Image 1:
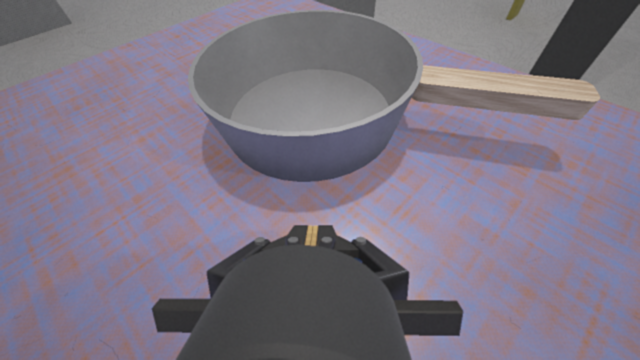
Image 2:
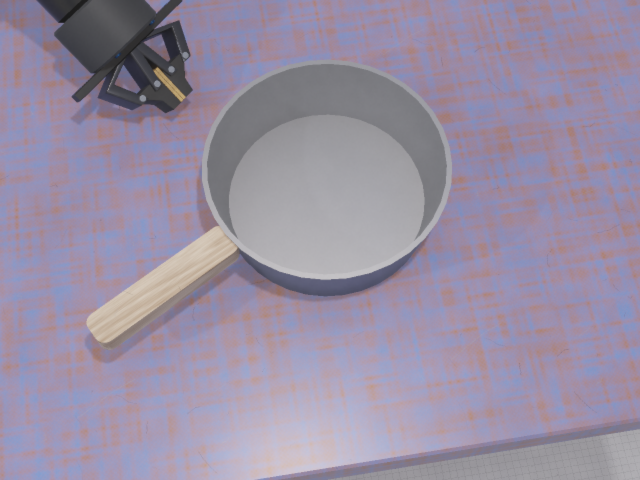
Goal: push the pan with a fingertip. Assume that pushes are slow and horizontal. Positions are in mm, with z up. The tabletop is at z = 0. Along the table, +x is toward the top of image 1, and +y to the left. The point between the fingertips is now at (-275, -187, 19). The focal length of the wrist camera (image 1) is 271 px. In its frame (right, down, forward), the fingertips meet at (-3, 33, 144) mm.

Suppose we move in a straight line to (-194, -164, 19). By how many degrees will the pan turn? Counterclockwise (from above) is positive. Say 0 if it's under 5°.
-10
